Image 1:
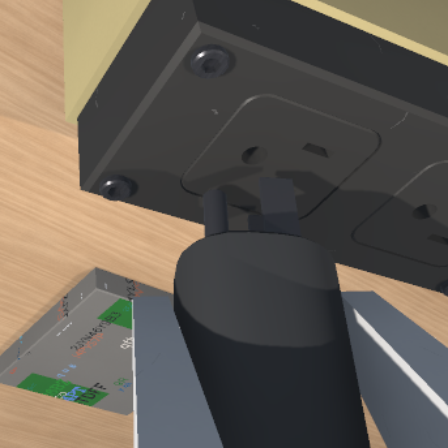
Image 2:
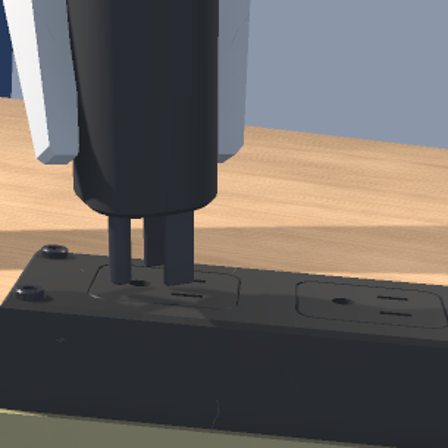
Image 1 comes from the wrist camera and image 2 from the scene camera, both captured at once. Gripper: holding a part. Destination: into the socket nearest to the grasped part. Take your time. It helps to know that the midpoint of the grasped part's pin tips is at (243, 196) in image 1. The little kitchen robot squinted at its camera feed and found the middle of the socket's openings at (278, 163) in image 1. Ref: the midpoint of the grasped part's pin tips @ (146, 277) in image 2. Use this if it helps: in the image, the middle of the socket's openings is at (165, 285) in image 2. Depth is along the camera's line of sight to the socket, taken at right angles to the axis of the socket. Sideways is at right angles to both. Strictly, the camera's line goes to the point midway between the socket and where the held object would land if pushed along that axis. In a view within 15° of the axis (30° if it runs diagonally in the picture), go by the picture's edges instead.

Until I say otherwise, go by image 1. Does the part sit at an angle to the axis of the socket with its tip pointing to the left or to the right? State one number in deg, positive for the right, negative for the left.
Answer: +7.4
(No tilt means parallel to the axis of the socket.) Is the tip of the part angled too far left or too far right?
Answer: Too far right
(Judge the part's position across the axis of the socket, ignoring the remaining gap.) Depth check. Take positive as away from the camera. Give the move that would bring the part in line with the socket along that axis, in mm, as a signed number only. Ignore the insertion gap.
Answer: -3.1
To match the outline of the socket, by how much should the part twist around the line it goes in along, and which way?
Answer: Clockwise, 25.2°.
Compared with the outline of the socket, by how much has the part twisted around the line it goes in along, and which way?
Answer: Anticlockwise, 25.2°.
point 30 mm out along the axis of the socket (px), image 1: (320, 290)
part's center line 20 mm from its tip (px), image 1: (251, 282)
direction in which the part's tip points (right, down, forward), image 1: [0.09, -0.72, 0.68]
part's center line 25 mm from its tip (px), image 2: (144, 163)
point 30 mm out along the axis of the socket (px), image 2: (176, 149)
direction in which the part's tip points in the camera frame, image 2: [0.04, 0.87, 0.50]
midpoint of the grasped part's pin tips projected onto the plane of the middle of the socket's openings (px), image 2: (145, 294)
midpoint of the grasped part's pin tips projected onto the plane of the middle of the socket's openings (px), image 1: (240, 183)
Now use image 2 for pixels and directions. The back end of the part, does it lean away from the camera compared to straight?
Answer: No
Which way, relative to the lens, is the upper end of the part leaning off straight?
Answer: Toward the lens
